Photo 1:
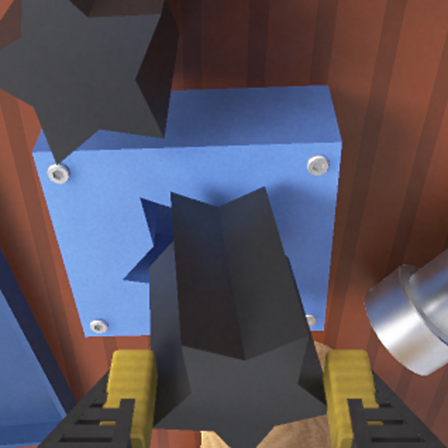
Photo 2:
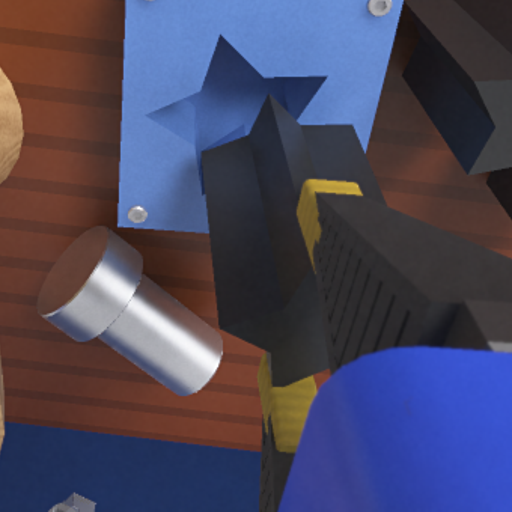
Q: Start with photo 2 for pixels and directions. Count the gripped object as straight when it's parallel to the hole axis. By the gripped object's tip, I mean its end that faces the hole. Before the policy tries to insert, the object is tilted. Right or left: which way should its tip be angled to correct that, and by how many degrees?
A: Right, 2 degrees
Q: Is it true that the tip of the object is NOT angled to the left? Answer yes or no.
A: no
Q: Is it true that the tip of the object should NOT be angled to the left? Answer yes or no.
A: yes
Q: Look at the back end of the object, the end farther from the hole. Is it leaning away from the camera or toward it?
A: Away
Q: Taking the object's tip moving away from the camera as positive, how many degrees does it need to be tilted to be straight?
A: 7°
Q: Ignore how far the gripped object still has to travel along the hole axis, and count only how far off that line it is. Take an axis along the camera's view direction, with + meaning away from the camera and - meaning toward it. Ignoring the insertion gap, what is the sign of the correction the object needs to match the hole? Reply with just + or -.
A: -
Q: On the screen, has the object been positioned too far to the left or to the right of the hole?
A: It has been positioned too far to the right.
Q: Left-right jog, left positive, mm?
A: 8.0 mm
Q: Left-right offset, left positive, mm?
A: -8.0 mm
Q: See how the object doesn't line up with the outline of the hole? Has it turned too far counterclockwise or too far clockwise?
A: clockwise
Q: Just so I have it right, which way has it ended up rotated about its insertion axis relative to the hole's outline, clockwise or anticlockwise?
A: Clockwise
